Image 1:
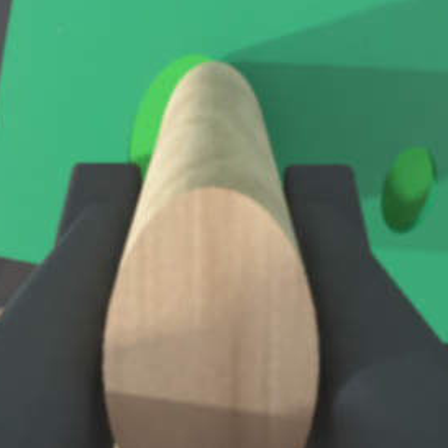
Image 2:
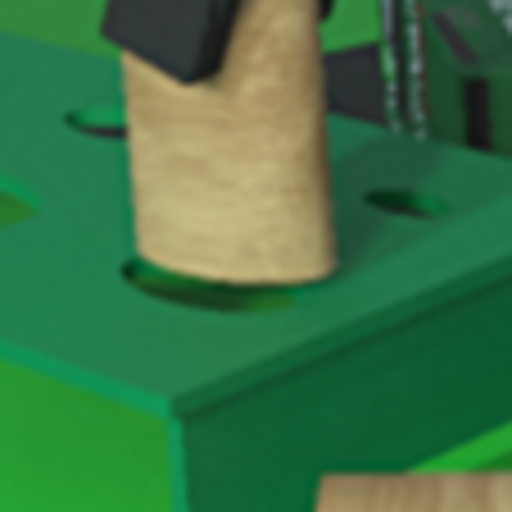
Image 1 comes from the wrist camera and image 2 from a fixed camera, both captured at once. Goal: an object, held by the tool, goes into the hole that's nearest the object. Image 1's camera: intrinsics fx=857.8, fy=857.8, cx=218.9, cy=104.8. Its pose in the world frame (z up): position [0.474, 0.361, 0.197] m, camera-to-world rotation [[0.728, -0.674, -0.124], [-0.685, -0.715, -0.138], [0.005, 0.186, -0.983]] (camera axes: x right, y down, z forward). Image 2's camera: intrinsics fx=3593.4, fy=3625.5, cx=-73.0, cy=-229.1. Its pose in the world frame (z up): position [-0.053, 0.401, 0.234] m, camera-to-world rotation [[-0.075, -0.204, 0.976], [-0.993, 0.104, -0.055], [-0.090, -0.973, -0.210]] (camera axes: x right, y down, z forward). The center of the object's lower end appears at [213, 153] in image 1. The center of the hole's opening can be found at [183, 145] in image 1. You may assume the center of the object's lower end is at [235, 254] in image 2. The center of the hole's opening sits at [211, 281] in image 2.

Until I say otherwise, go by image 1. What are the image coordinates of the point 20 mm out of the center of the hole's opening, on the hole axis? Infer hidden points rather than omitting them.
[178, 174]

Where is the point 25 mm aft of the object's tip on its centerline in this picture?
[212, 194]

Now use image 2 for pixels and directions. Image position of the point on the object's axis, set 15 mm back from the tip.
[228, 157]

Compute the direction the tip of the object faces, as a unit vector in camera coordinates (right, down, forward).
[0.09, 0.97, 0.21]

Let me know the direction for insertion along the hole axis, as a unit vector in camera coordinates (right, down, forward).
[0.09, 0.97, 0.21]

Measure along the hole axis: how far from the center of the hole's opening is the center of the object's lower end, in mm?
2 mm

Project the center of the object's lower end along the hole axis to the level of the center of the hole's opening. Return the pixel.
[237, 270]

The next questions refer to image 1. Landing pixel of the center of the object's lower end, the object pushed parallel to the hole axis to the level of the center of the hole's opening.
[213, 150]

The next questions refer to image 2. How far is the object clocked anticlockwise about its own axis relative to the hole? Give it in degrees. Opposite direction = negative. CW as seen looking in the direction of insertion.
11.1

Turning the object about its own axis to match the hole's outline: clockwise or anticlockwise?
clockwise

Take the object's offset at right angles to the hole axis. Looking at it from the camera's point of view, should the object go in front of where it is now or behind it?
front

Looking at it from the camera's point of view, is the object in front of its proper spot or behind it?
behind
